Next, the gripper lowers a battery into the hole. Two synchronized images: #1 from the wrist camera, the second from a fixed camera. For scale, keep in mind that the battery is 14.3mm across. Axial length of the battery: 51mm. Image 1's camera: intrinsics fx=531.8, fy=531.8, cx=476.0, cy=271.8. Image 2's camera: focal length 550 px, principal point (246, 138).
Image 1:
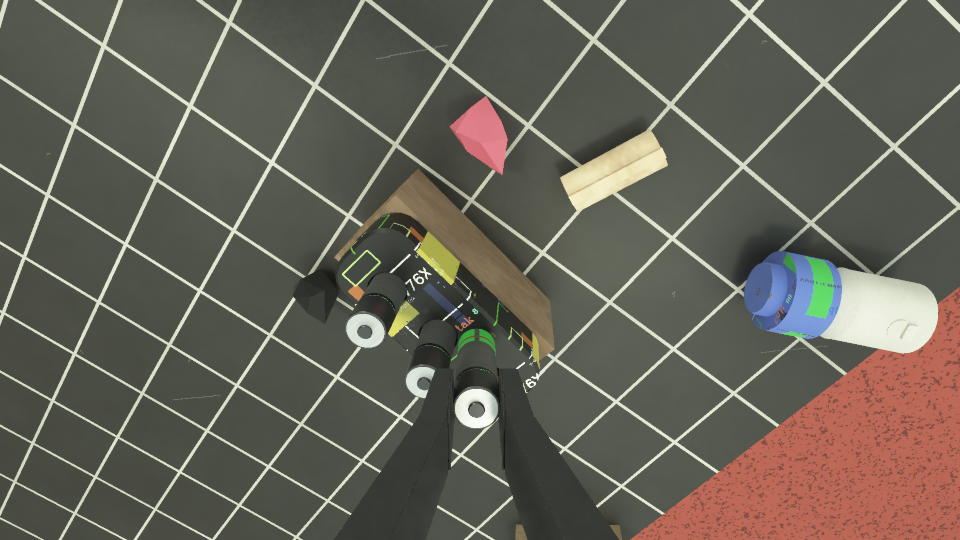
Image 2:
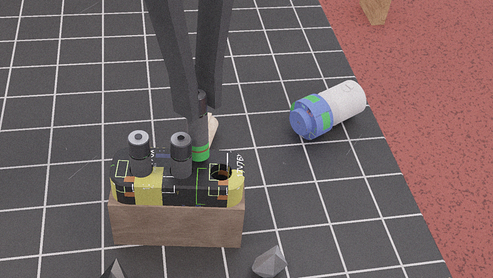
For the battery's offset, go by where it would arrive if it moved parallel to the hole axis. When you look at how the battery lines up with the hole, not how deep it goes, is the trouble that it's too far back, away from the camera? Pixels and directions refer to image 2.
Yes
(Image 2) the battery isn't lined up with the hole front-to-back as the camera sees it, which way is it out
back, away from the camera
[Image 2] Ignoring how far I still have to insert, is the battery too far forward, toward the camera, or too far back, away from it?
It's too far back.
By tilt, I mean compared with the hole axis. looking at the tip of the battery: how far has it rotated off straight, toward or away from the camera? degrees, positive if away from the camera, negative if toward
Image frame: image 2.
-10°
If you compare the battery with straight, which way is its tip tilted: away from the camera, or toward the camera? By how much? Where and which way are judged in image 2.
Toward the camera, 10 degrees
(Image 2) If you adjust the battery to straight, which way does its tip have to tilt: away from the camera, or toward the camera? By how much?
Away from the camera, 10 degrees
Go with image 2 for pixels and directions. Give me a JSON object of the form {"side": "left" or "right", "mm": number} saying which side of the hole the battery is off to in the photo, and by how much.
{"side": "left", "mm": 15.7}
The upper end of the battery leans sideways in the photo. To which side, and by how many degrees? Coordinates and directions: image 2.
Left, 4°
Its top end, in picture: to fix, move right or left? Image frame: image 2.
right
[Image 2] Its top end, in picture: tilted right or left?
left
